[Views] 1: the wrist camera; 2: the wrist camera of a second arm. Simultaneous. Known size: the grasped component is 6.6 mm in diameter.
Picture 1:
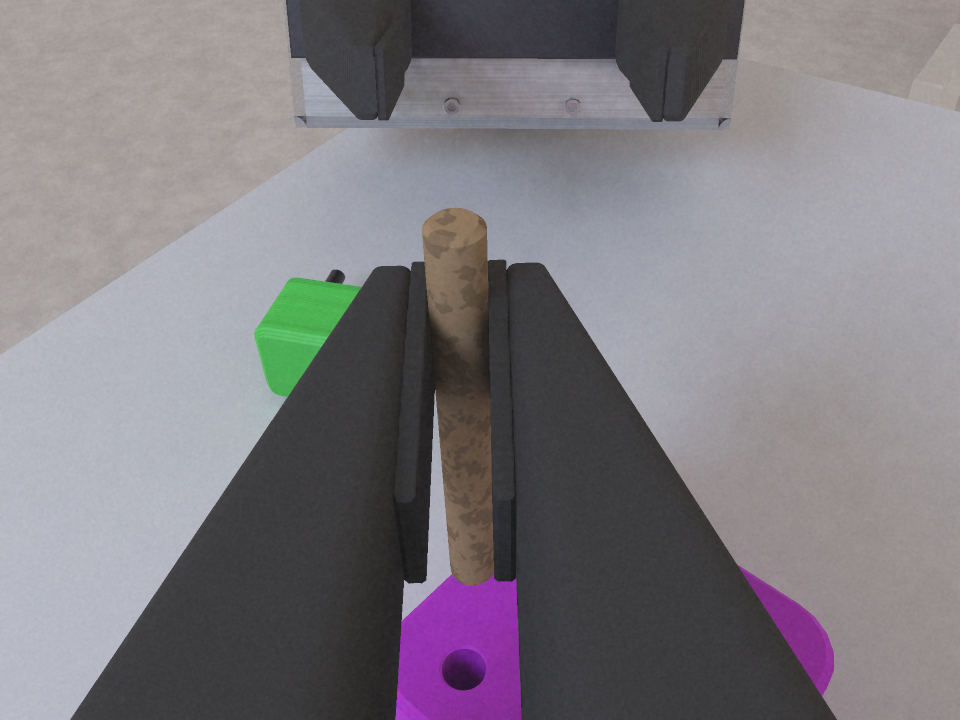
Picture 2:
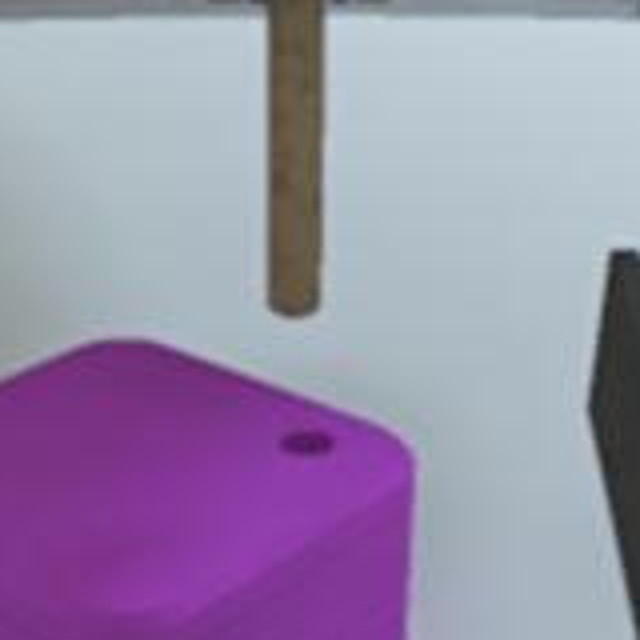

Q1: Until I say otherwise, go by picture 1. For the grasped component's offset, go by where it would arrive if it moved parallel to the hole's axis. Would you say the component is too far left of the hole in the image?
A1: No
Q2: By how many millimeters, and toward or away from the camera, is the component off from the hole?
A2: 4.9 mm away from the camera.
